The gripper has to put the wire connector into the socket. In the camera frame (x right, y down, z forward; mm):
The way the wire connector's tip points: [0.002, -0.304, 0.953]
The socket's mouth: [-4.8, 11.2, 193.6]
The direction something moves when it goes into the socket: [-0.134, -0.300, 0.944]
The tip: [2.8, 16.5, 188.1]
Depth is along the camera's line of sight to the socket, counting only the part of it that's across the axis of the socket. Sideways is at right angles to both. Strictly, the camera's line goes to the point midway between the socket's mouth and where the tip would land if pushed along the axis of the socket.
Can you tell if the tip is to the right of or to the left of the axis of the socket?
right

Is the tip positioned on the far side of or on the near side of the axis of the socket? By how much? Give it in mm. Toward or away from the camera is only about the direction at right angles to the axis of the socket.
5 mm to the far side

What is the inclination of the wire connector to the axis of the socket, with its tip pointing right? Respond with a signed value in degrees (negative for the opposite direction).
7
